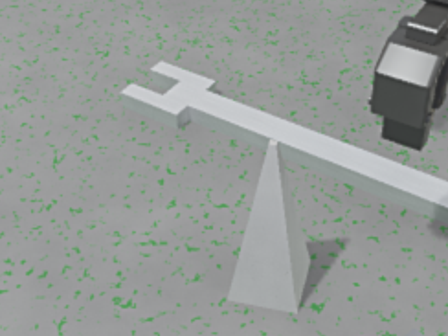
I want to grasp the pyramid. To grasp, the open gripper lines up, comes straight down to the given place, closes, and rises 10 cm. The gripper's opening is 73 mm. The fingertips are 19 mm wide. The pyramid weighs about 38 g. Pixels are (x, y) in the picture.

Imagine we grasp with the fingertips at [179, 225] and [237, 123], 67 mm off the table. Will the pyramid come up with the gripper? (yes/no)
no
